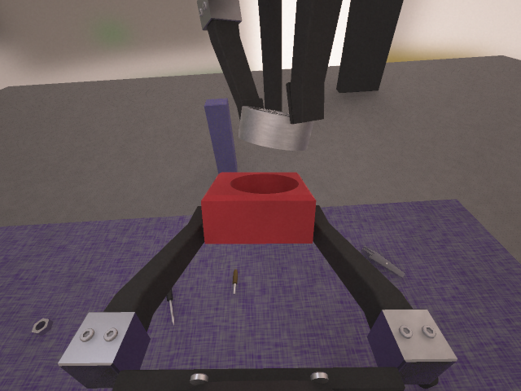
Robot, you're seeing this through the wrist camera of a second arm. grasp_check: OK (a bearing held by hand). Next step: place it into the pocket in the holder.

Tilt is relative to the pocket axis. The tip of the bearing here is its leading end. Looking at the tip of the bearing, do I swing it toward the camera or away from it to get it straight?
Toward
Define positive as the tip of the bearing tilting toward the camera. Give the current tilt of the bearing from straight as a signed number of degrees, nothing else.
-3
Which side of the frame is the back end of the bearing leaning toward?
Right
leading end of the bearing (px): (272, 141)
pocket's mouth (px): (264, 182)
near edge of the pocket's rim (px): (263, 193)
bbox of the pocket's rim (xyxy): [230, 174, 298, 193]
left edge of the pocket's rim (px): (230, 182)
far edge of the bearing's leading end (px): (272, 136)
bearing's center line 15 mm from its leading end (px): (277, 115)
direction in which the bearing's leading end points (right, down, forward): [-0.17, 0.91, 0.38]
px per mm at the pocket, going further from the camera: 0.5
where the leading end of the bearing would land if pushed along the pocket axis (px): (272, 181)
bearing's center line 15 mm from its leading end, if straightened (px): (273, 114)
